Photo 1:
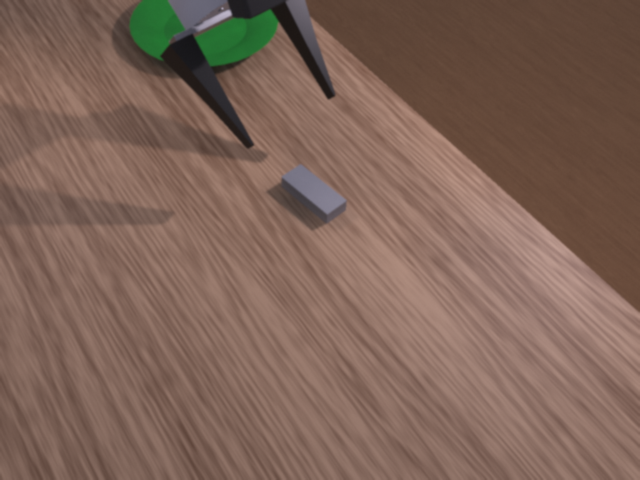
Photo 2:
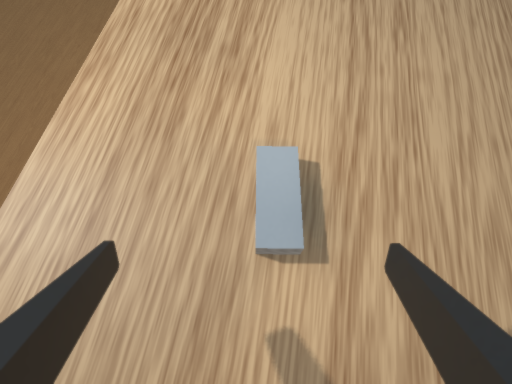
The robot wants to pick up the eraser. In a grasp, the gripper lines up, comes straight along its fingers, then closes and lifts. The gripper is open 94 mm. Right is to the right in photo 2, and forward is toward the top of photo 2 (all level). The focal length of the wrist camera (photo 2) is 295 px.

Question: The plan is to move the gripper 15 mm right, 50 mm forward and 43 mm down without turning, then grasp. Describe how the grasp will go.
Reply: It's held firmly, and lifts cleanly.

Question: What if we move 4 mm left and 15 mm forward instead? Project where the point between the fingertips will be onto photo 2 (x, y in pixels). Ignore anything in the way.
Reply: (240, 212)
